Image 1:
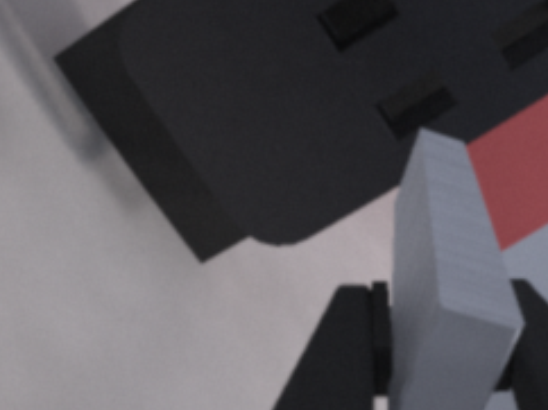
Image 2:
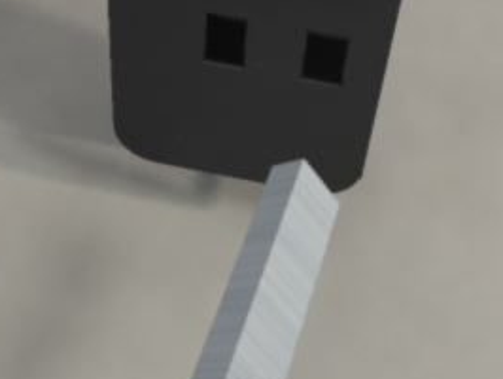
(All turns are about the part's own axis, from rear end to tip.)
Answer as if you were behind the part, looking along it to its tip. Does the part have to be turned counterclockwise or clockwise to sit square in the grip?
Counterclockwise
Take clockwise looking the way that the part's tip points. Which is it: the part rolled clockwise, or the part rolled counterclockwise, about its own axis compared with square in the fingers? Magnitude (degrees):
19.3° clockwise
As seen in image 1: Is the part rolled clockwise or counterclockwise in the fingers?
Clockwise
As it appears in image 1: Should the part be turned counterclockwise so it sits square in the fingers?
Yes
